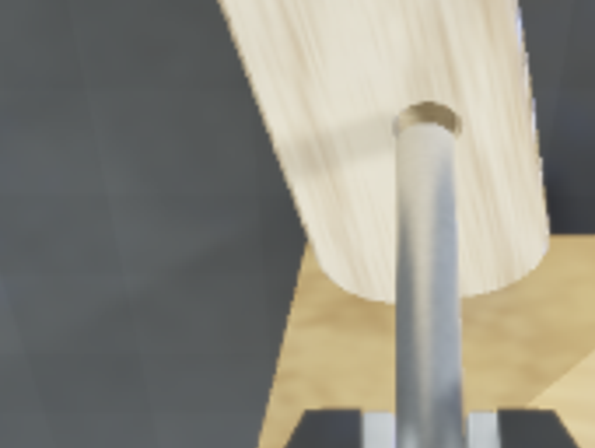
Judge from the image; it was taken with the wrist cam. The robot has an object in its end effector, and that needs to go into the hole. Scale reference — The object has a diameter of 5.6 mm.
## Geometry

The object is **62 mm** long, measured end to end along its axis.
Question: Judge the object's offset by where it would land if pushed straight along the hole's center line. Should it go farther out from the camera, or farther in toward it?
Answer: Farther out from the camera, 0.9 mm.
